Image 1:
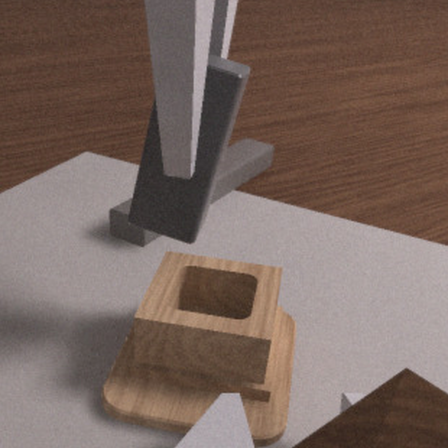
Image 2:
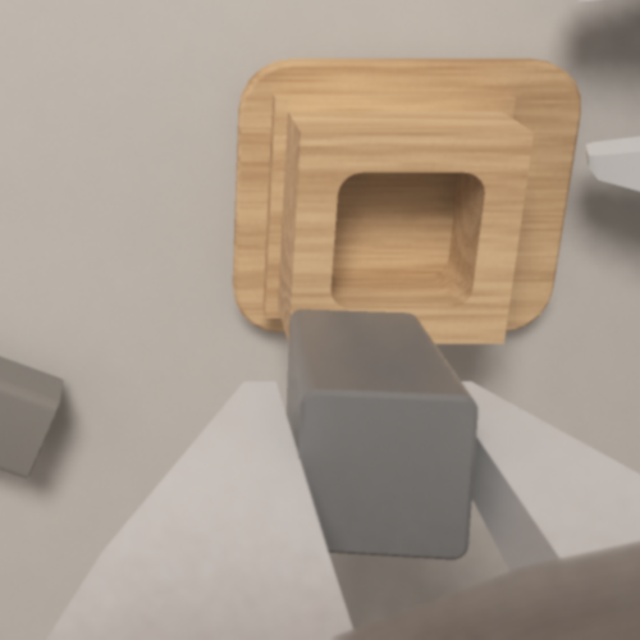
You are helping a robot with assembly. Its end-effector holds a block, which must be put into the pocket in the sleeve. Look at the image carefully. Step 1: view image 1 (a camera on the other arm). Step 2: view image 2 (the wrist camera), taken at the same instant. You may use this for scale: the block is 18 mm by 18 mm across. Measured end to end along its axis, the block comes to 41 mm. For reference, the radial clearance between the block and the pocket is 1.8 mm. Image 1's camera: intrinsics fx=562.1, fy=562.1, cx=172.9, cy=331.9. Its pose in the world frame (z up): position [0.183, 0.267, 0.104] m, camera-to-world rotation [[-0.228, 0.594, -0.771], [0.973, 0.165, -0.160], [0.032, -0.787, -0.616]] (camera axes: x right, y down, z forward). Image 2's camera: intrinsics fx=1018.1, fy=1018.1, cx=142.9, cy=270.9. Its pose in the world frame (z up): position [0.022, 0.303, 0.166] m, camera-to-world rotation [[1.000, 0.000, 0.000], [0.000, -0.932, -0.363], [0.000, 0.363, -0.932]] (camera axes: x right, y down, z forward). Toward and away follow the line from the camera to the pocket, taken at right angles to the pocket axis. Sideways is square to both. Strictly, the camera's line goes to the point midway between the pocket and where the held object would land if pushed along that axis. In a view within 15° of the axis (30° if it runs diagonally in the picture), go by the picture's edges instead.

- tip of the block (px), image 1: [167, 222]
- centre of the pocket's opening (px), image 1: [213, 290]
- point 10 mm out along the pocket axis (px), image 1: [216, 257]
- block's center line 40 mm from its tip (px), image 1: [209, 61]
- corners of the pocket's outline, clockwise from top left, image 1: [182, 264], [259, 275], [249, 321], [163, 307]
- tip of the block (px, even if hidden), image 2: [351, 371]
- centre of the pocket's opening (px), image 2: [406, 242]
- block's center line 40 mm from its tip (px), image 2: [384, 475]
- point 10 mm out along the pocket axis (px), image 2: [423, 266]
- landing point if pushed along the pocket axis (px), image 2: [335, 334]
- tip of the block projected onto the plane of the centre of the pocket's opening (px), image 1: [166, 264]

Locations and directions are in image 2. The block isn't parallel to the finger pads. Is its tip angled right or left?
right

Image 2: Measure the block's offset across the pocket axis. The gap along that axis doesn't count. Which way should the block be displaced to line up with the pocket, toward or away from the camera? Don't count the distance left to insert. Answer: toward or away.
toward

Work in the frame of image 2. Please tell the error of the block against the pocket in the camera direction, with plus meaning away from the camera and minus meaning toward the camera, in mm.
+8.2 mm

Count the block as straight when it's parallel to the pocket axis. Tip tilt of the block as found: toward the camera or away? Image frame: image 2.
As found, the tip is tilted 13° away from the camera.

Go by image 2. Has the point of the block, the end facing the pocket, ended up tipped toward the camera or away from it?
Away from it

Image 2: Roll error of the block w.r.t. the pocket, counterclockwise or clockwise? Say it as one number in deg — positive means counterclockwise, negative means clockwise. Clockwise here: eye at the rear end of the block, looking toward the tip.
0

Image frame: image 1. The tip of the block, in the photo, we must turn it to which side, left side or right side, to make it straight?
right
